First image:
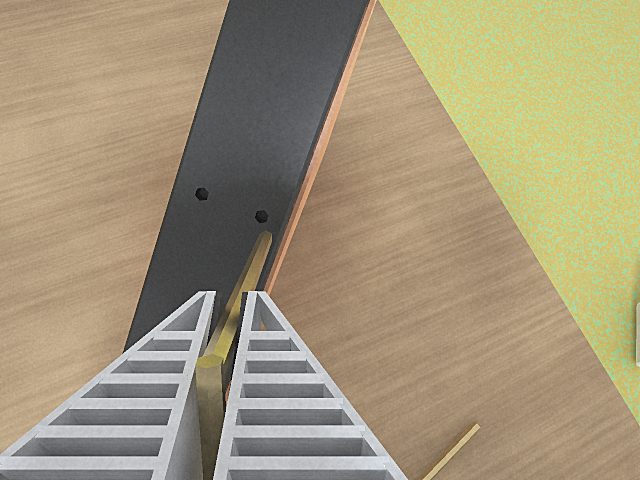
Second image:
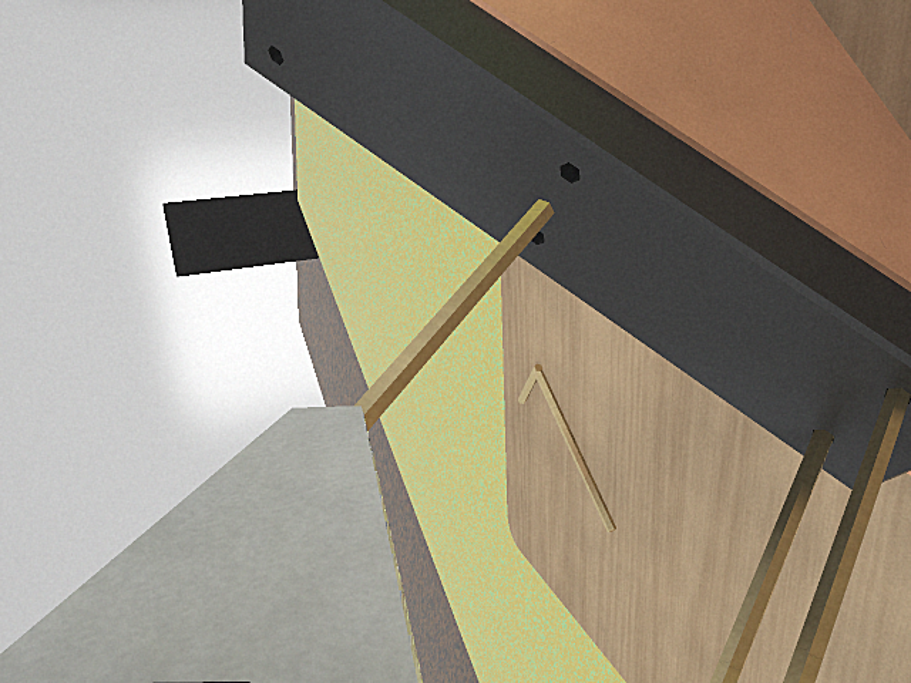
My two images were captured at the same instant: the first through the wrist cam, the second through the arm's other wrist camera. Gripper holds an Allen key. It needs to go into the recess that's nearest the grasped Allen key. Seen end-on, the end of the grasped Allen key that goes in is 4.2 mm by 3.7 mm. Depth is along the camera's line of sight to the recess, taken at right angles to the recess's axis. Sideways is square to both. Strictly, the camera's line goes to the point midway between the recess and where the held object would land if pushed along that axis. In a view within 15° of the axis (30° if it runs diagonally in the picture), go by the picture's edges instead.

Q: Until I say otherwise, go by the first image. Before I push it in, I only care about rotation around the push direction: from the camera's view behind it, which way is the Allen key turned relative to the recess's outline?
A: Counterclockwise
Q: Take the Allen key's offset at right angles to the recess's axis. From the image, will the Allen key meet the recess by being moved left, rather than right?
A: Yes
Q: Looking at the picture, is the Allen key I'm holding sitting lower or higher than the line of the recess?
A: lower
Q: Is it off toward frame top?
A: No
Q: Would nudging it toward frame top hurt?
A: No
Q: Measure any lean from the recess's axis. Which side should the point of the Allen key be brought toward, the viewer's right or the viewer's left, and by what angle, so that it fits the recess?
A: The viewer's right, 3°
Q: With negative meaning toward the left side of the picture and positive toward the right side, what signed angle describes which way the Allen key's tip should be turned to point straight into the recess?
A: +3°
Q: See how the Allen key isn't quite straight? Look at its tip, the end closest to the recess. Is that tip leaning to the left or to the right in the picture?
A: Left
